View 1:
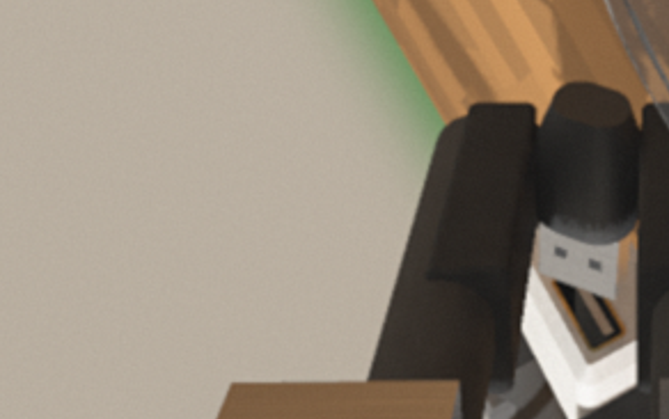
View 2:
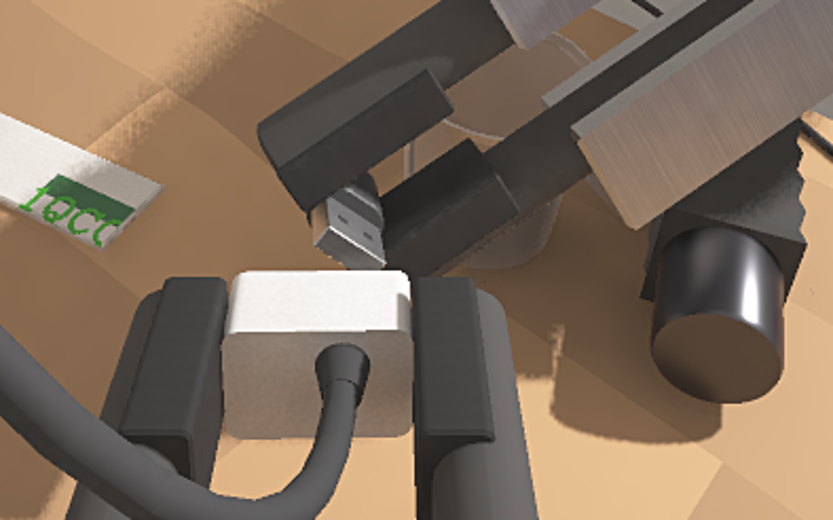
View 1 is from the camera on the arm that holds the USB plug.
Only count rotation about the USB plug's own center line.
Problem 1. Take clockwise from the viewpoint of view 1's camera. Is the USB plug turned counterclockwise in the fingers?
no

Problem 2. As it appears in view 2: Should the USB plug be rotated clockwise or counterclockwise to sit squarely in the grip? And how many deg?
clockwise, 21°
